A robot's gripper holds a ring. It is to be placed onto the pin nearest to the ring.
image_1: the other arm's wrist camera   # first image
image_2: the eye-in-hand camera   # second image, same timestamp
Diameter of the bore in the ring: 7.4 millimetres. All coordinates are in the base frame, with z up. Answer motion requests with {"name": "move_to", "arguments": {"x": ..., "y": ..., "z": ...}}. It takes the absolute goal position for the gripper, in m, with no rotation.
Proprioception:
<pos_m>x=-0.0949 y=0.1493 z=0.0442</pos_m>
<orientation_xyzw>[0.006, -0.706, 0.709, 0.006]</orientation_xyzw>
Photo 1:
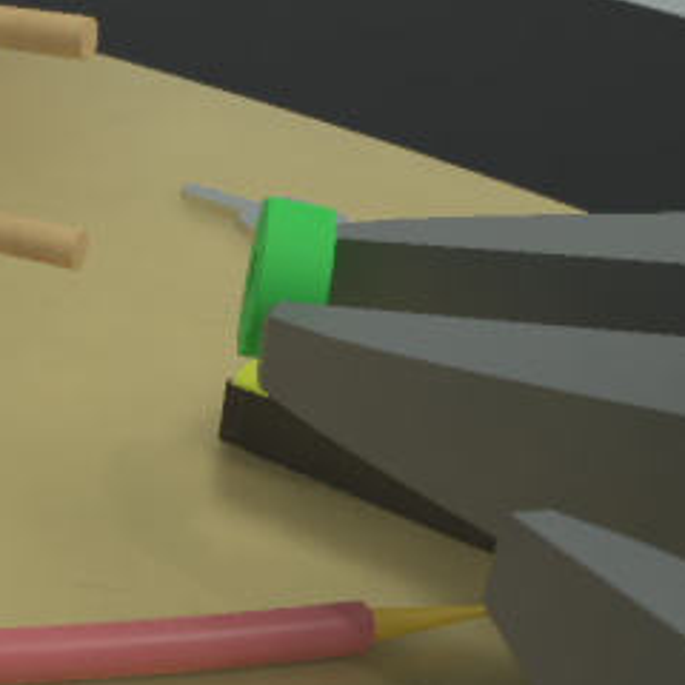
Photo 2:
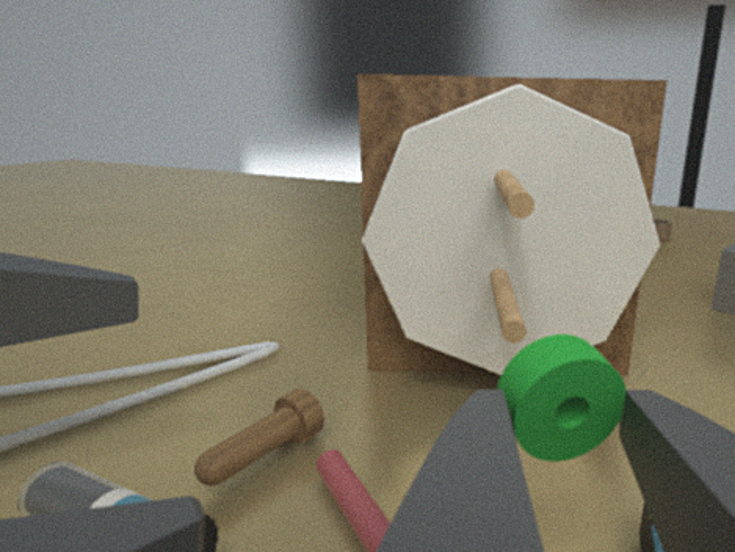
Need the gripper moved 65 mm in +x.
{"name": "move_to", "arguments": {"x": -0.0299, "y": 0.1493, "z": 0.0442}}
